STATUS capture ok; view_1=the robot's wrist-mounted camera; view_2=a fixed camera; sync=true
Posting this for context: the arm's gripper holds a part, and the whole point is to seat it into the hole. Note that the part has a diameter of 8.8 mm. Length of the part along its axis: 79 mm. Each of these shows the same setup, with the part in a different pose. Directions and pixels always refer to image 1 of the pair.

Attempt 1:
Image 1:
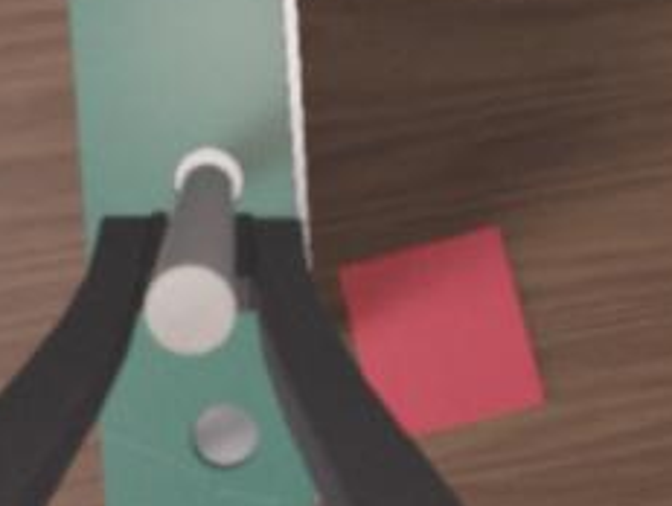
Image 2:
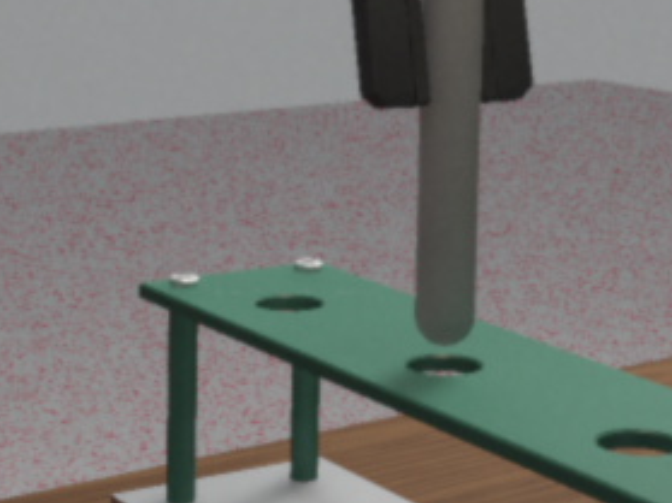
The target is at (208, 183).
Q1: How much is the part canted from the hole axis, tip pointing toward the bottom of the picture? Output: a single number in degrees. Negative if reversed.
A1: 0
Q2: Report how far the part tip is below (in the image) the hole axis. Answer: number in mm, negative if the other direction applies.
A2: 0
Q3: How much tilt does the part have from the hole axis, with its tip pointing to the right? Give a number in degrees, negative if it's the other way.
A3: 0
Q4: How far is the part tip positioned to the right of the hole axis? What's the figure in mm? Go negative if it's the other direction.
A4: 0
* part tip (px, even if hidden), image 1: (207, 185)
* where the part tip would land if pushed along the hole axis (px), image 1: (208, 183)

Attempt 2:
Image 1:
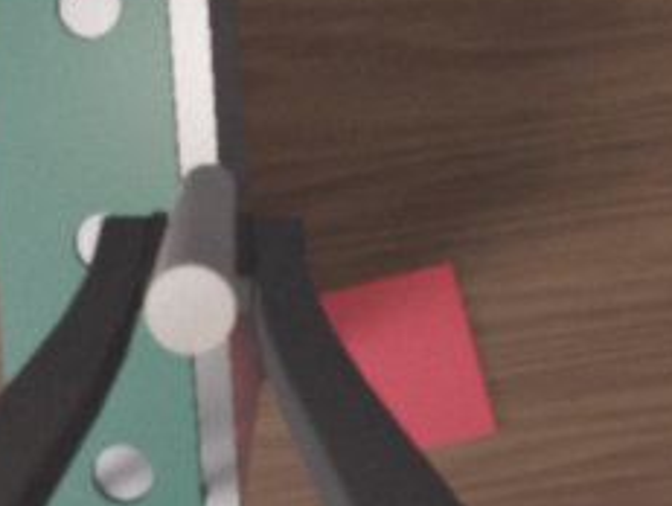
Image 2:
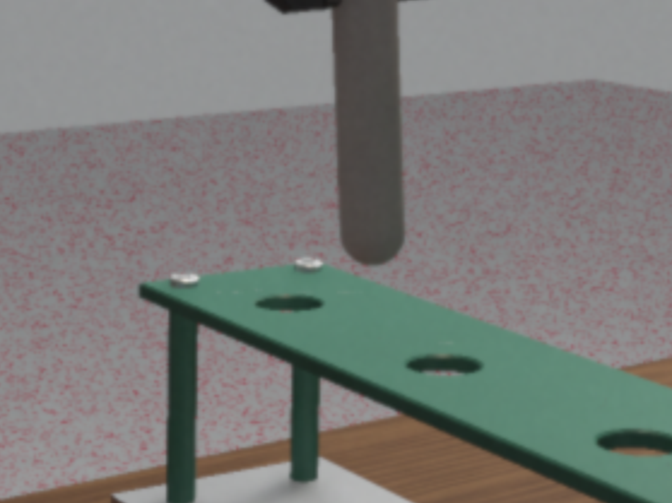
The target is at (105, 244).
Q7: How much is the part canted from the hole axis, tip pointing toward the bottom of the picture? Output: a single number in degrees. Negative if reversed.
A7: 1
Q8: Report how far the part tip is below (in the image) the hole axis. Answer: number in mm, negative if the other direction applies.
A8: -14
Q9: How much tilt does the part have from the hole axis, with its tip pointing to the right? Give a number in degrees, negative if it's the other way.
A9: -4
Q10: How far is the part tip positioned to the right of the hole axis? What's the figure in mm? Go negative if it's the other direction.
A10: 20
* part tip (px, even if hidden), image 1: (207, 185)
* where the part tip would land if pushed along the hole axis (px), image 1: (217, 167)

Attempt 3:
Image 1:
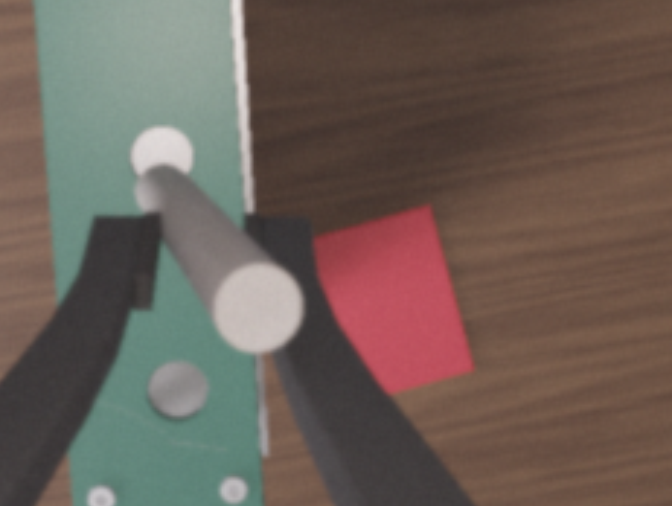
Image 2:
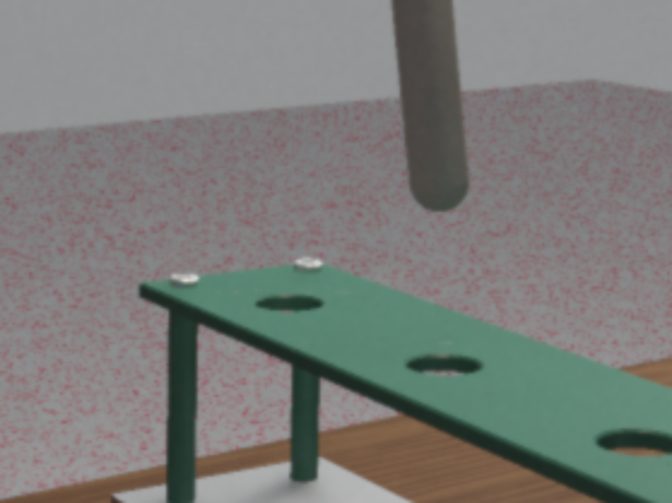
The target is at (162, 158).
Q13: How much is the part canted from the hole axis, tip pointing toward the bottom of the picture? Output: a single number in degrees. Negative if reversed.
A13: 0
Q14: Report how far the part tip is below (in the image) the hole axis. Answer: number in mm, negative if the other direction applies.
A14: 2
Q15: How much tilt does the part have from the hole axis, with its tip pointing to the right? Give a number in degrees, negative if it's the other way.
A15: -8
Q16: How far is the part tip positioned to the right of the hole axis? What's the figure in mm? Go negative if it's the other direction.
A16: 0
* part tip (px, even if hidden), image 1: (159, 186)
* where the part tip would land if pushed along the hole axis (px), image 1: (161, 167)

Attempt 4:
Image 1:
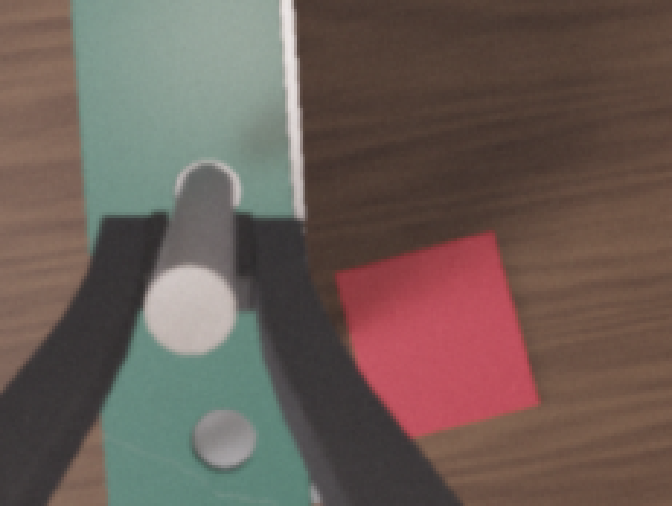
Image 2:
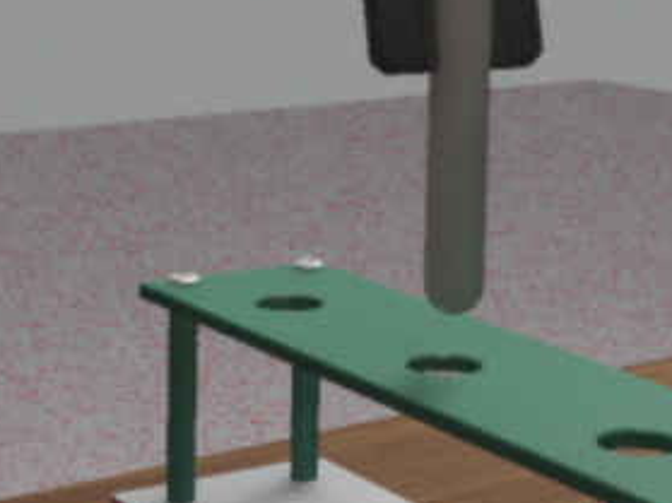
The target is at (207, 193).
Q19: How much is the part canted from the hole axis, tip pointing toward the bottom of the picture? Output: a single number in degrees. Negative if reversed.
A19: 0
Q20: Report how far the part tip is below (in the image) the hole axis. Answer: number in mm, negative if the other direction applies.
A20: -3
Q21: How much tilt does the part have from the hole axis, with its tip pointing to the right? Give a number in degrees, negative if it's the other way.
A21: 0
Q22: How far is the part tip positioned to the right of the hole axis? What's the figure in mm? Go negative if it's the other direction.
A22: 0
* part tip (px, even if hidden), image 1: (207, 185)
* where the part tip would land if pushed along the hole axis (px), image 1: (208, 178)

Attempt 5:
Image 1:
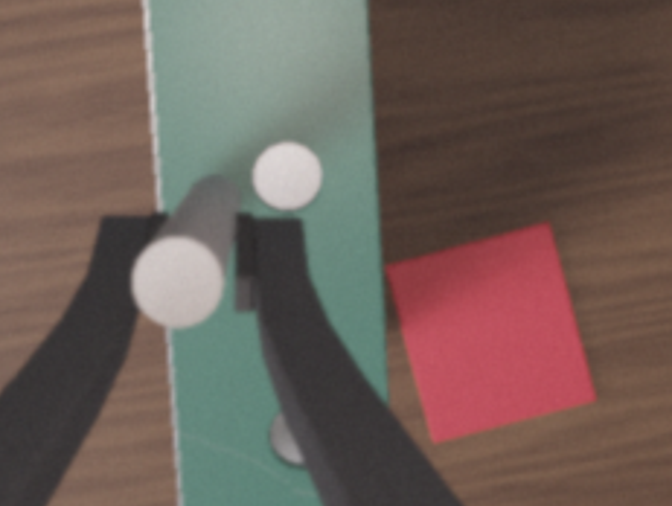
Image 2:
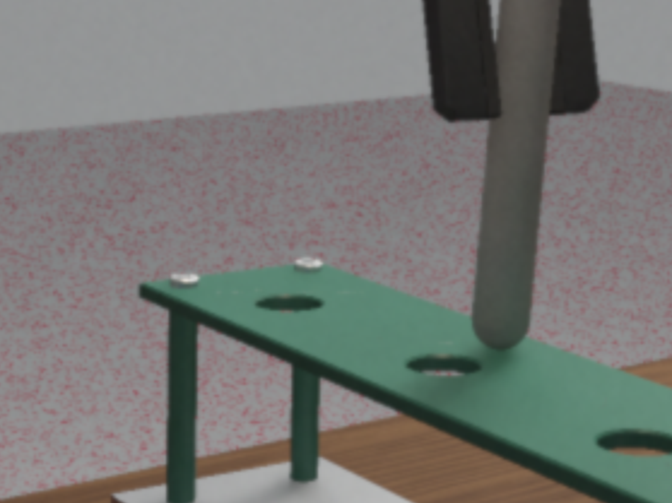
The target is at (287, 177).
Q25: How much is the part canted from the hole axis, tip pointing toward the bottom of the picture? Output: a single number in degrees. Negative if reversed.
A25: 4
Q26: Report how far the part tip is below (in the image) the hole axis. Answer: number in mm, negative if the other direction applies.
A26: 4
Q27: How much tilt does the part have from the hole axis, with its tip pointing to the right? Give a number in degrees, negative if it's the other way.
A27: 2
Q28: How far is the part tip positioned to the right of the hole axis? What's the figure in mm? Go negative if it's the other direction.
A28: -12
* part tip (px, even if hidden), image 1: (215, 199)
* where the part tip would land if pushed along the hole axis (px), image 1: (215, 199)
